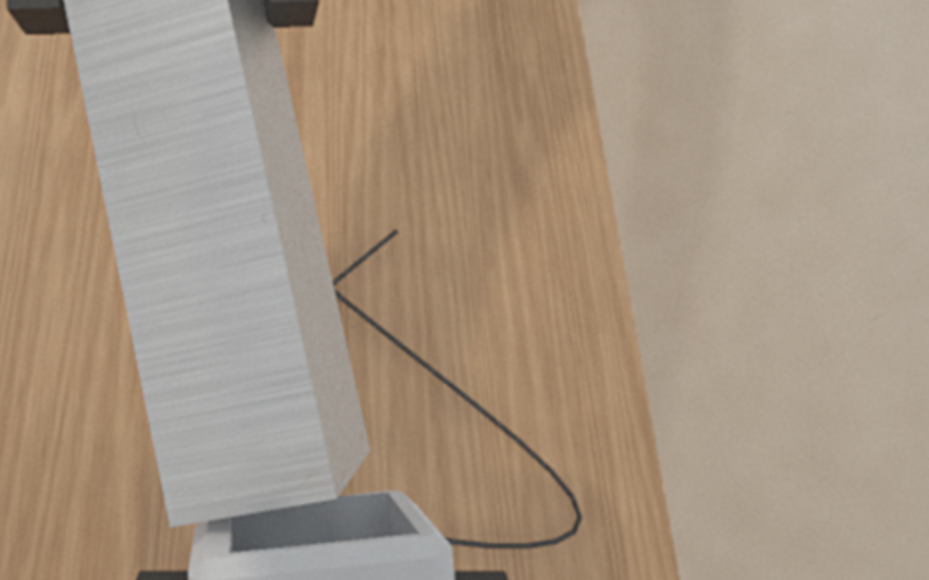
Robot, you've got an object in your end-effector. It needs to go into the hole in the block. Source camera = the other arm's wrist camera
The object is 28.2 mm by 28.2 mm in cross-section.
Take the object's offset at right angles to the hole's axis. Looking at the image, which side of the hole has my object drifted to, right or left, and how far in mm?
Left, 6.4 mm
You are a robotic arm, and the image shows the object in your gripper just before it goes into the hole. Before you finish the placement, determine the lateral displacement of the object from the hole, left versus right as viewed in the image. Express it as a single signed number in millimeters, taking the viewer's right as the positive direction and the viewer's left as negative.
-6.4 mm
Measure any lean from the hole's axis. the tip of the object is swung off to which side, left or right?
right
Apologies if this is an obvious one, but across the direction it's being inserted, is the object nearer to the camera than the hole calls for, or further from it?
further
